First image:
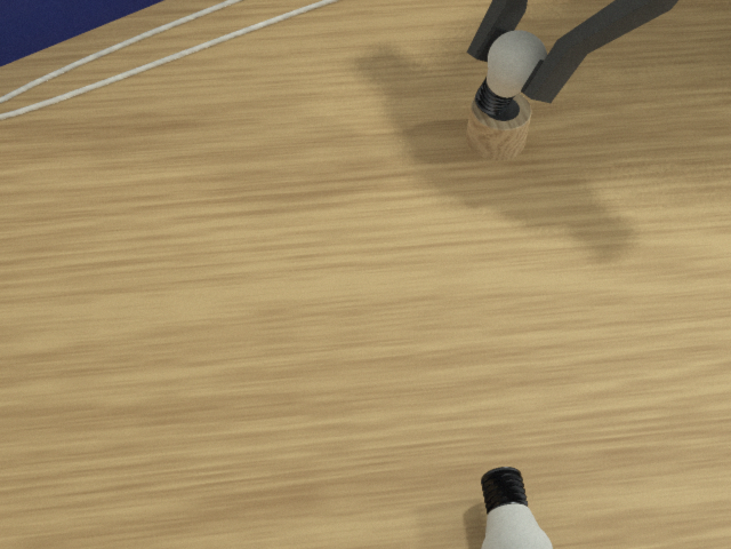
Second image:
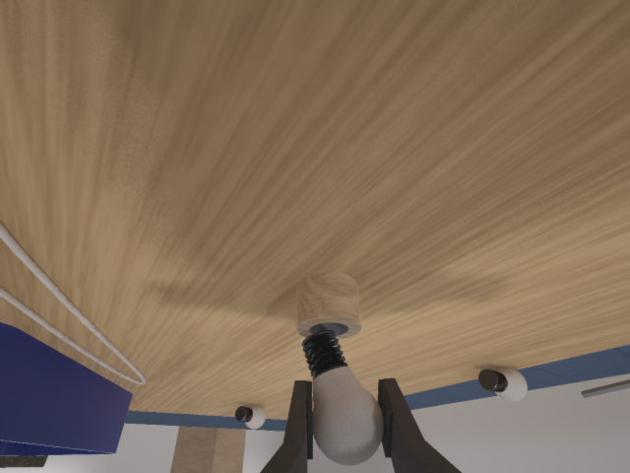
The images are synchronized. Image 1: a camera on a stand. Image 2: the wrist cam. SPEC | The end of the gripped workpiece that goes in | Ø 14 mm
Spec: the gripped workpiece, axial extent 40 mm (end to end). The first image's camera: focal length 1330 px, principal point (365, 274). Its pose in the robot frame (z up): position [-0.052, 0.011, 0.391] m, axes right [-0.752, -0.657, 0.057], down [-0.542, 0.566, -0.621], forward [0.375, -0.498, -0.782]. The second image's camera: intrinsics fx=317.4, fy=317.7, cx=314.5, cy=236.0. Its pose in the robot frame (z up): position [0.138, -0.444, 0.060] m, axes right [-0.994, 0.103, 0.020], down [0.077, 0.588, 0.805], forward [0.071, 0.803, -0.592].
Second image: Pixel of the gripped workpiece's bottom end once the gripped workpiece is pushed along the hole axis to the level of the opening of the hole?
(318, 332)
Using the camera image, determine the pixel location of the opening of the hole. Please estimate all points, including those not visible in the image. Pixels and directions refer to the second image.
(329, 330)
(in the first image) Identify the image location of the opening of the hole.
(501, 107)
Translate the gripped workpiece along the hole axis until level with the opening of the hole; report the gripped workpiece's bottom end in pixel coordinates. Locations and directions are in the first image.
(489, 105)
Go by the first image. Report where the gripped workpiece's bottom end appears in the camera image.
(490, 101)
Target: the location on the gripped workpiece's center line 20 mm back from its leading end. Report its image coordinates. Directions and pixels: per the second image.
(337, 393)
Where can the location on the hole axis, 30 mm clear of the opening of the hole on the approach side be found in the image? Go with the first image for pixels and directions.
(512, 51)
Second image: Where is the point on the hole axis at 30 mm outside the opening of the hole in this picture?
(333, 422)
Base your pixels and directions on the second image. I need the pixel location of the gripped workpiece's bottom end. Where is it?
(318, 338)
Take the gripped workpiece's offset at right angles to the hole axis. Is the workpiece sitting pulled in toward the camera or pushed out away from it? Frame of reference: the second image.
Pushed out away from the camera, 2.6 mm.
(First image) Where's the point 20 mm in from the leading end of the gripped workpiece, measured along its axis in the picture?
(508, 73)
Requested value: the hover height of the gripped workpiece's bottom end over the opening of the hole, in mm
2.0
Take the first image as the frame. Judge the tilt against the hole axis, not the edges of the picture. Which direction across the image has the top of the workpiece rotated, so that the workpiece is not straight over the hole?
Right
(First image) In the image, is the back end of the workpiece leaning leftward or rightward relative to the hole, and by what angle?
Rightward, 15°
